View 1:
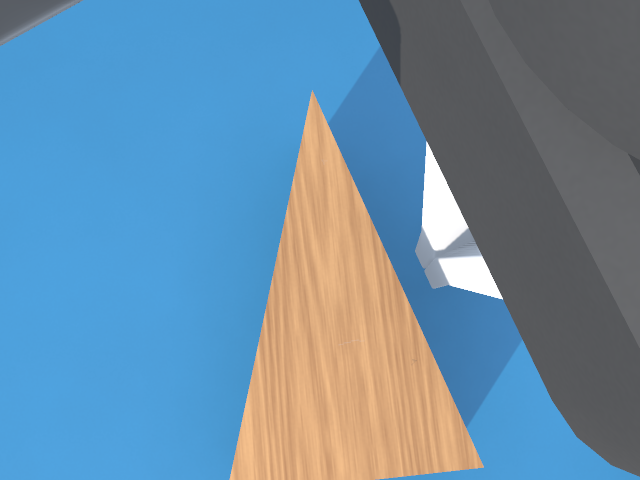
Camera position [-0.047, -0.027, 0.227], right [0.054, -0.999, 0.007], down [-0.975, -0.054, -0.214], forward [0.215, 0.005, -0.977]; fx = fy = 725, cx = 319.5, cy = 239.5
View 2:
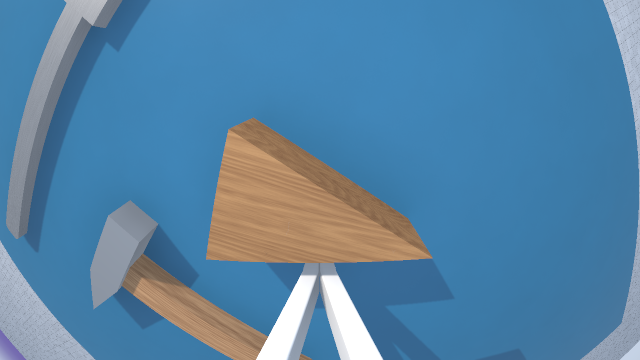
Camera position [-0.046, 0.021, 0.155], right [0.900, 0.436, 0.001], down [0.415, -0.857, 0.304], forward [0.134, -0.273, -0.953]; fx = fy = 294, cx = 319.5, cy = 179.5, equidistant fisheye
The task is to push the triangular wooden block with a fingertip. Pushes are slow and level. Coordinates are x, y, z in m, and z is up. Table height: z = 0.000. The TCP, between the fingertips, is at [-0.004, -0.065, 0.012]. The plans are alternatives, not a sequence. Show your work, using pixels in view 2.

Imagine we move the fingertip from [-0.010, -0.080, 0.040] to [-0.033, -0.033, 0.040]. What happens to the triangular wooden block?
Center of mass: [295, 202]
Path: [296, 307] to [291, 217]
The line of the push goes through the center of mass.
That leaves almost no lever to turn it.
Answer: It slides along with almost no turn.

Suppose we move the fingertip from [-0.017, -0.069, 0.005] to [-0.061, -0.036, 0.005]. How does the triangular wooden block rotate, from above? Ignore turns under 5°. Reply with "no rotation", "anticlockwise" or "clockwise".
Center of mass: [295, 202]
Path: [296, 252] to [249, 174]
Looking along the push, its line passes 0.020 m left of the center of mass.
Pushing on the left turns it clockwise.
Answer: clockwise
